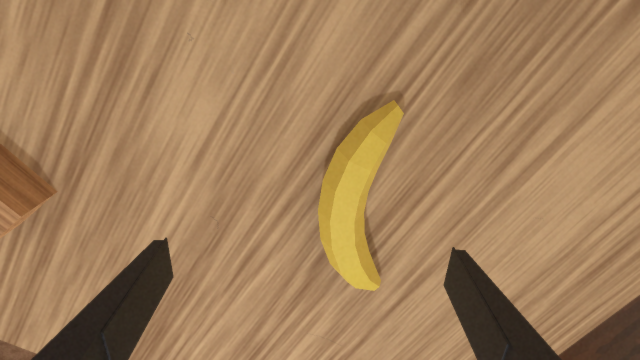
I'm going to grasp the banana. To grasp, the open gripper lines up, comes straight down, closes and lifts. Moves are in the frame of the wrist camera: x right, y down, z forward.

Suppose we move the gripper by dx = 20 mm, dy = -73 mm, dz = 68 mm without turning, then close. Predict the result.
The fingers miss it, and close on air.
